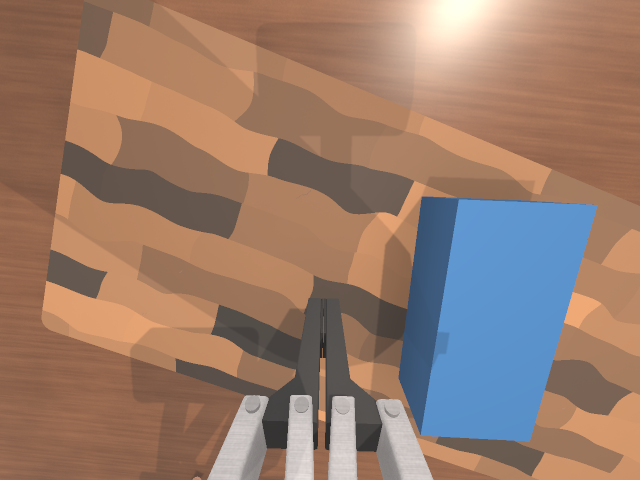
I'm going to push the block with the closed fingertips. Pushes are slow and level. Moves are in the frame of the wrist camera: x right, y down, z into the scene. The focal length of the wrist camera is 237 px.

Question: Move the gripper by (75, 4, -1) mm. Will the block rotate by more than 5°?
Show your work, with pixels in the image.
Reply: The push goes from (323, 310) to (467, 317).
In the image, it goes mostly right.
The center of mass is at (473, 312). Projected to the push's height, it's at (478, 317).
The push's line passes through the center of mass.
Pushing right, through the center of mass, slides it with almost no turn.
Answer: No.

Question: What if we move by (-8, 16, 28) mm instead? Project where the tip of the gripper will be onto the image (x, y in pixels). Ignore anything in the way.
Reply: (310, 322)

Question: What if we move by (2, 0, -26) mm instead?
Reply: (329, 329)

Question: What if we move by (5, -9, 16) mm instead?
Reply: (330, 286)
